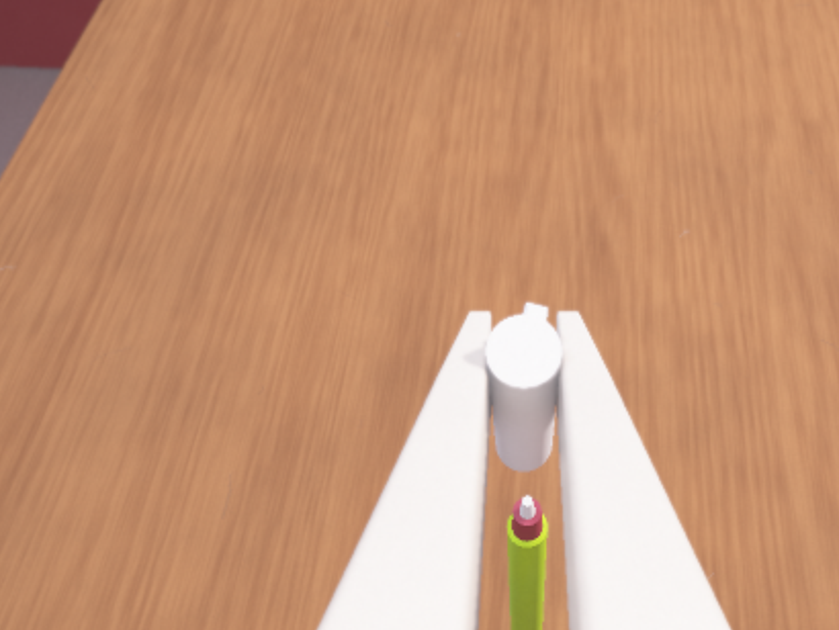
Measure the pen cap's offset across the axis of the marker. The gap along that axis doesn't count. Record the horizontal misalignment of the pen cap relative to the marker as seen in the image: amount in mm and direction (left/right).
1 mm left

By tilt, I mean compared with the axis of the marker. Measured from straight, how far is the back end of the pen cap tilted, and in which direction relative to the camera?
12°, toward the camera

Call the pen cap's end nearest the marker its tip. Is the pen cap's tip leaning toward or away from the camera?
It's leaning away from the camera.

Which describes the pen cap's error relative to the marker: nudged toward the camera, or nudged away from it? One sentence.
It's nudged away from the camera.
